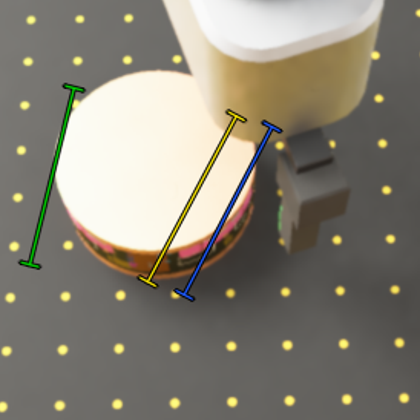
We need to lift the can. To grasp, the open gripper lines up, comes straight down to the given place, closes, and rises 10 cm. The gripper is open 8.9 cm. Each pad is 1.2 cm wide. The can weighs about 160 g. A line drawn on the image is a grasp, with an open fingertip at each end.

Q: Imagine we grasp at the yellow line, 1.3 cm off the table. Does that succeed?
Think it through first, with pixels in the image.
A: Open fingertips: (147, 281) and (236, 116)
Way in: clear.
The fingers overlap it by 2.2 cm from their tips.
Width at the pads: 8.1 cm
Once gripped, the pads press on it about 20° from head-on.
Weight: about 160 g
Center of mass: (158, 175), 1.8 cm horizontally from the middle of where it's gripped
The pads can hold that.
Answer: Yes.
